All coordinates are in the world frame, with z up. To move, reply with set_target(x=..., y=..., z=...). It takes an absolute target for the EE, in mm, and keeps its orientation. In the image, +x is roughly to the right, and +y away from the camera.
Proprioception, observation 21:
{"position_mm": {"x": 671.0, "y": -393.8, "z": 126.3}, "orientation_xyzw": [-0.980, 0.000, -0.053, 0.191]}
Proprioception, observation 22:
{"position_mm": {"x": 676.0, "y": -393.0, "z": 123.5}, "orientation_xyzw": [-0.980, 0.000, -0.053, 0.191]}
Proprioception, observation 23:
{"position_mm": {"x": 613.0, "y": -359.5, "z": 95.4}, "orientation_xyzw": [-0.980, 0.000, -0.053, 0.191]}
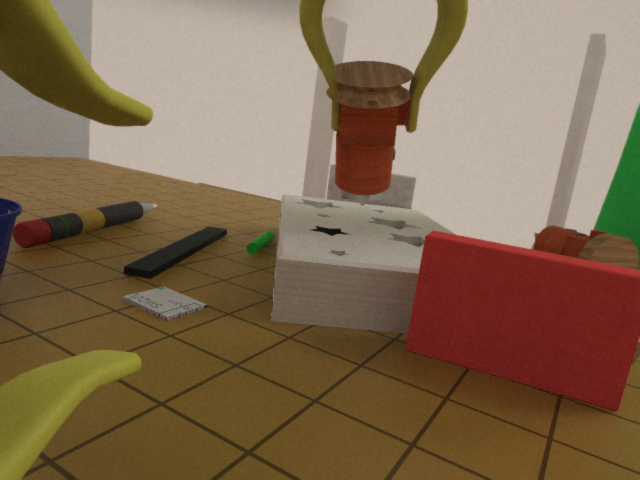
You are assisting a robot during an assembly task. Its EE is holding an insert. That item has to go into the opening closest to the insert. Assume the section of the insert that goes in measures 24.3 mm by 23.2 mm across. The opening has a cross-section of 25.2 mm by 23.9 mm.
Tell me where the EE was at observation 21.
{"x": 671.0, "y": -393.8, "z": 126.3}

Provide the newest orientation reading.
[-0.980, 0.000, -0.053, 0.191]

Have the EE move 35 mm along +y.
set_target(x=613.0, y=-324.5, z=95.4)
